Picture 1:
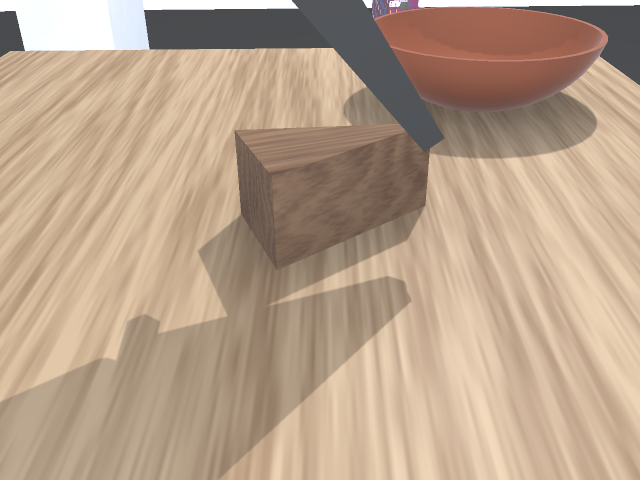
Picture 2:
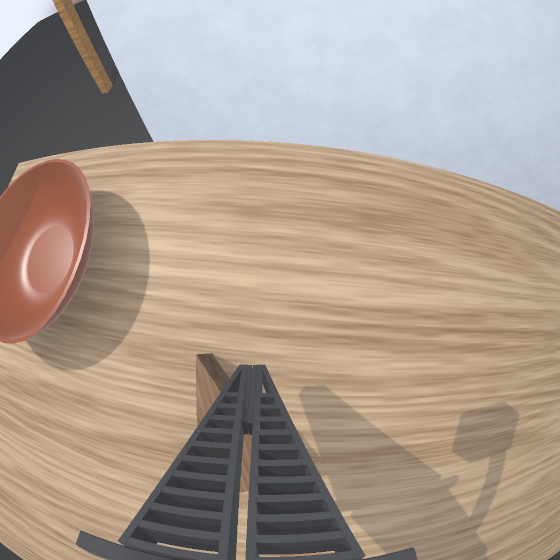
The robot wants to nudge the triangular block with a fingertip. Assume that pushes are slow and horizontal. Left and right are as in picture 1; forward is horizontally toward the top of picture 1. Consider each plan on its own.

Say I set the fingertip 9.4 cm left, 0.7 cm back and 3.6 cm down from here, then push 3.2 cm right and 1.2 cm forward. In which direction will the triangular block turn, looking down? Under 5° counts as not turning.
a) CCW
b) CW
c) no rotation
c

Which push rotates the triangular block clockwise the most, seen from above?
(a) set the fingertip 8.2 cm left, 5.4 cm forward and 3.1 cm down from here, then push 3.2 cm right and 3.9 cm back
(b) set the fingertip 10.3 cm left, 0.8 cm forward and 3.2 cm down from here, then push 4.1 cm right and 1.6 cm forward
(b)

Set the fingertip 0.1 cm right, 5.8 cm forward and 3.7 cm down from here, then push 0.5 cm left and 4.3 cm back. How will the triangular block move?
It slides, and turns clockwise by about 45° (seen from above).

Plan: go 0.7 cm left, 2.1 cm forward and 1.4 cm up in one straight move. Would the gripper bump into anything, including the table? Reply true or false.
false

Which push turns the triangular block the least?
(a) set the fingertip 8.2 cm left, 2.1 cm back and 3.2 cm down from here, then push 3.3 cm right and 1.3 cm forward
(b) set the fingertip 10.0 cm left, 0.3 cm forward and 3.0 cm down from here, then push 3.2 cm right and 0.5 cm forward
(b)
